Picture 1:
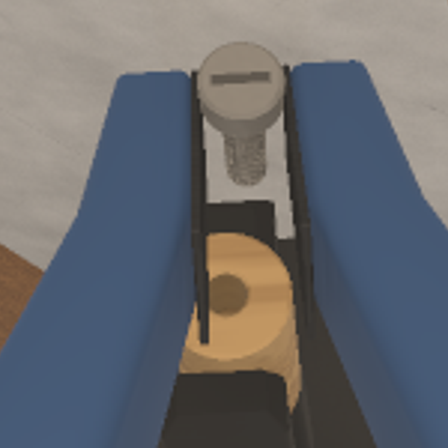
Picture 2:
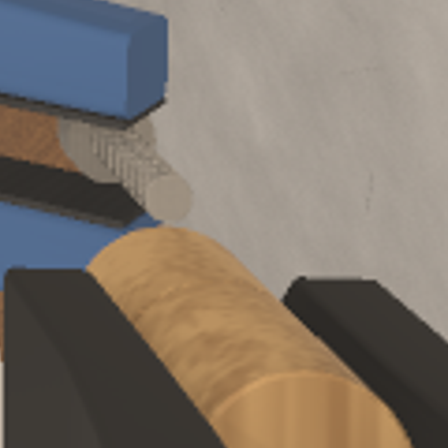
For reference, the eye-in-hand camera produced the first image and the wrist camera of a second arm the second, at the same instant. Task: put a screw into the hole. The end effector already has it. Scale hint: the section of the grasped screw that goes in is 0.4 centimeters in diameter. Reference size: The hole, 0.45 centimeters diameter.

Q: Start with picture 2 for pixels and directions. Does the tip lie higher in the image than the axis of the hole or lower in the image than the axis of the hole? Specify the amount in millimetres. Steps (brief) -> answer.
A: Tip at (169, 199), hole at (164, 321)
Gap along the axis ≈ 17.4 mm
Pushed straight in, it lands at (243, 273)
Its miss has a component of 48.3 px toward the top of the picture
Scale that way ≈ 14.09 px/mm
Offset = 48.3 / 14.09 = 3.4 mm
So: 3.4 mm higher

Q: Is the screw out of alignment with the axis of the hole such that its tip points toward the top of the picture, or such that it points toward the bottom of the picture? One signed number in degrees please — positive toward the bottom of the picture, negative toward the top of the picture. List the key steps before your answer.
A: Tip at (169, 199)
10 mm back along its center line: (130, 159)
If it were straight, that would be at (132, 162)
The difference has a component of 3.9 px toward the top of the picture
At about 12.02 px/mm, that's 3.9 / 12.02 = 0.3 mm
Its rear end leans asin(0.3 / 10) = 2° that way, so its tip points toward the bottom of the picture
So: 2
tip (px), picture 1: (246, 169)
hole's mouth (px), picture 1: (225, 293)
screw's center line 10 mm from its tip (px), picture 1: (243, 123)
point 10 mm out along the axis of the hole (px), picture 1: (218, 255)
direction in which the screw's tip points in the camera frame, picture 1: [0.10, 0.56, 0.83]
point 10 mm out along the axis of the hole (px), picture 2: (124, 273)
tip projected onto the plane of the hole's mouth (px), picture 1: (256, 240)
